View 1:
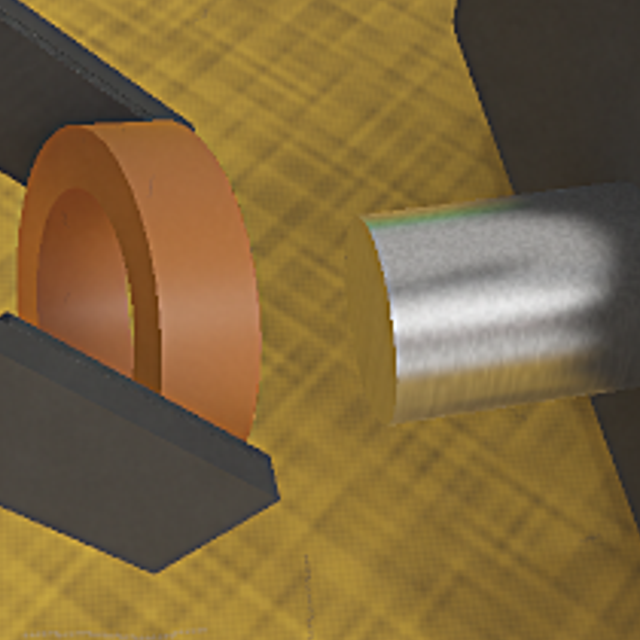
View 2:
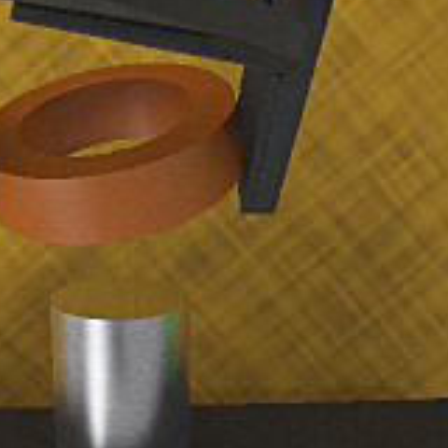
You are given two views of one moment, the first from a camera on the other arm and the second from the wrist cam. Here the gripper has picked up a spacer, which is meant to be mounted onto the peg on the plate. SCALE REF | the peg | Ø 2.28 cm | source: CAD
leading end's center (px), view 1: [176, 306]
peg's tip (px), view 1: [369, 320]
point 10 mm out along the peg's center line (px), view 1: [279, 332]
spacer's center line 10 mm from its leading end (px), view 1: [86, 316]
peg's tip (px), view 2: [120, 297]
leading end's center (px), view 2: [117, 177]
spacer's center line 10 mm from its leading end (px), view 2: [104, 117]
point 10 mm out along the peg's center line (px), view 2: [118, 237]
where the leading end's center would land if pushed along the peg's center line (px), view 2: [119, 311]
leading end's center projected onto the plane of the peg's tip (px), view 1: [375, 279]

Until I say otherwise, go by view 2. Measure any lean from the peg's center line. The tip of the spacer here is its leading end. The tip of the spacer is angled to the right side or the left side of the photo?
It is angled to the right side.

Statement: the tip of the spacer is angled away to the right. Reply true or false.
true

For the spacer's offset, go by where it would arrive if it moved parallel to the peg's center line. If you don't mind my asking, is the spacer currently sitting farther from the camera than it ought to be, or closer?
closer

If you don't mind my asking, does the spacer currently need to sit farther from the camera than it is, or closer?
farther

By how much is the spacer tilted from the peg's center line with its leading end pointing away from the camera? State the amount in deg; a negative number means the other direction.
+15.8
